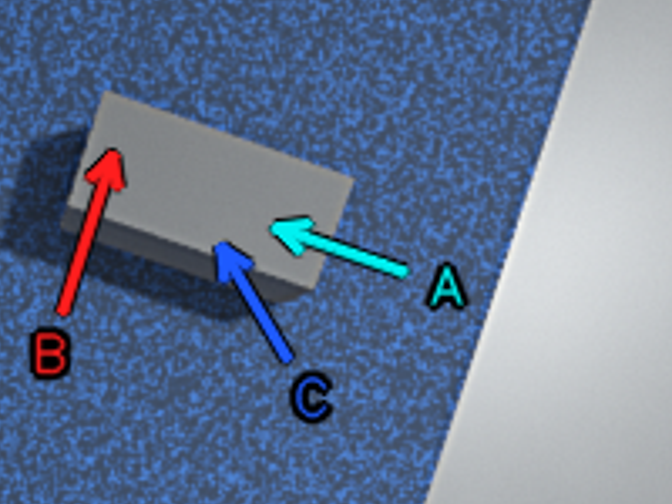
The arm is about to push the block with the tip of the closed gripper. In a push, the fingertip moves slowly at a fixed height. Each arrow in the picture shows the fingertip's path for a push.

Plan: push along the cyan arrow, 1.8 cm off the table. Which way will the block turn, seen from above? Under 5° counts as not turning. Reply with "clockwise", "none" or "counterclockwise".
none
